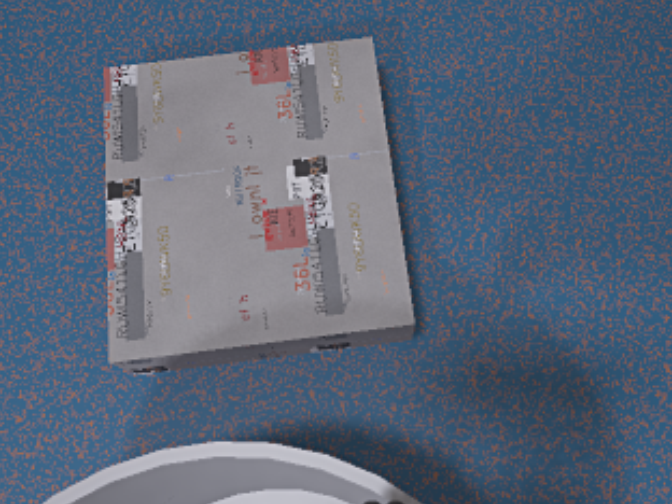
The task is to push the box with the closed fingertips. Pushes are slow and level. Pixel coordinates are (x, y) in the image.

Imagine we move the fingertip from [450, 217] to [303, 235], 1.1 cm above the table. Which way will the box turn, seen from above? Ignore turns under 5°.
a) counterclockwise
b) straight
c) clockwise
c

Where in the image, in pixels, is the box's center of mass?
[257, 203]

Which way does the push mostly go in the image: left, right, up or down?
left
